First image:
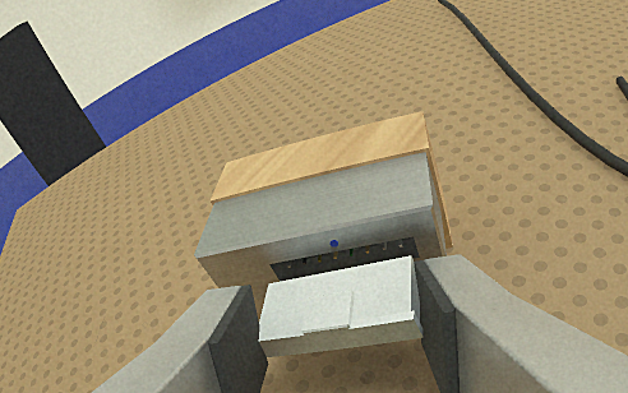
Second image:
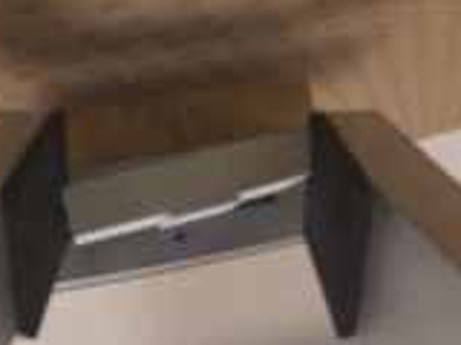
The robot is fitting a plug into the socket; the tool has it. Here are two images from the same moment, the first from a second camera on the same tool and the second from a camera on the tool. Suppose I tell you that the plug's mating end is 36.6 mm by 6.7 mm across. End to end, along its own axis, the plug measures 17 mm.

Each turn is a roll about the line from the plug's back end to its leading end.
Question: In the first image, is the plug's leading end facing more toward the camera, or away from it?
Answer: away

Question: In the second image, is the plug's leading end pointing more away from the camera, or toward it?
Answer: away

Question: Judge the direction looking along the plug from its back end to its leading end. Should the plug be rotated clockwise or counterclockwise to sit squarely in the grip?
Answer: clockwise

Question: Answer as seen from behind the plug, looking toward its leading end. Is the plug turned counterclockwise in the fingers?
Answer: yes

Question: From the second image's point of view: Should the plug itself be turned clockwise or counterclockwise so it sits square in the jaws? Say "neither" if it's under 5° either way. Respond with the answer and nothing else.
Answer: clockwise
